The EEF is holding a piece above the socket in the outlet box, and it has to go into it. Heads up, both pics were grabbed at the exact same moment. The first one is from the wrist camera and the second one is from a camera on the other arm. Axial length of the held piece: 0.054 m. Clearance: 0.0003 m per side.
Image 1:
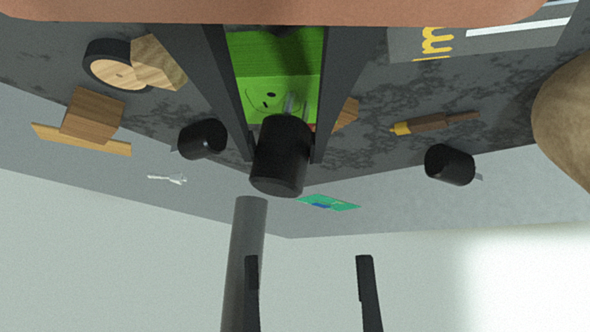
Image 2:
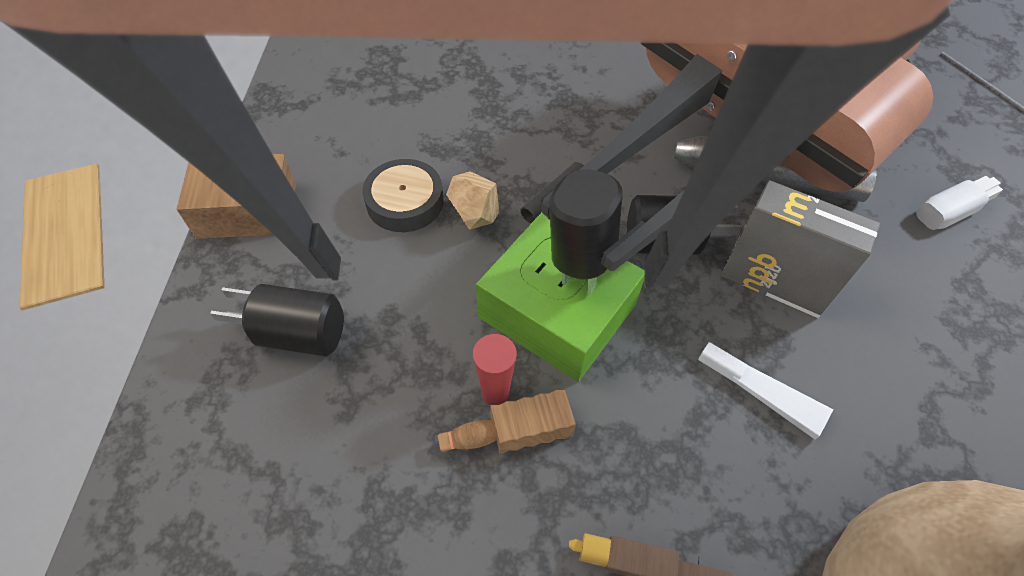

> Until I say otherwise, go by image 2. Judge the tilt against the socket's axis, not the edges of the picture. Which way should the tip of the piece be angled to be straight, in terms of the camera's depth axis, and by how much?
Away from the camera, 2°
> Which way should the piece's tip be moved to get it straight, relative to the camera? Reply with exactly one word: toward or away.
away
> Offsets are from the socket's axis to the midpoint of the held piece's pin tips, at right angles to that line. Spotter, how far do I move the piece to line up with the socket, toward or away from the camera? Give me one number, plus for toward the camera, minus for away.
-3.5 mm
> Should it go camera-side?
No.
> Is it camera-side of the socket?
Yes.
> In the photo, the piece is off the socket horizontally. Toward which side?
The right side
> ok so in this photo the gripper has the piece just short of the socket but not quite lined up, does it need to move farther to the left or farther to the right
farther to the left
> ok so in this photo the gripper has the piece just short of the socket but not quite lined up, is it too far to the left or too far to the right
too far to the right
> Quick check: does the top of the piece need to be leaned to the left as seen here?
No.
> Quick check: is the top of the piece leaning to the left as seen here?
Yes.
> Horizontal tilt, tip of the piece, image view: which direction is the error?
Right
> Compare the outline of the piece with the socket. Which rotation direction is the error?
Counterclockwise
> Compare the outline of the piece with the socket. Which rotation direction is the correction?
Clockwise
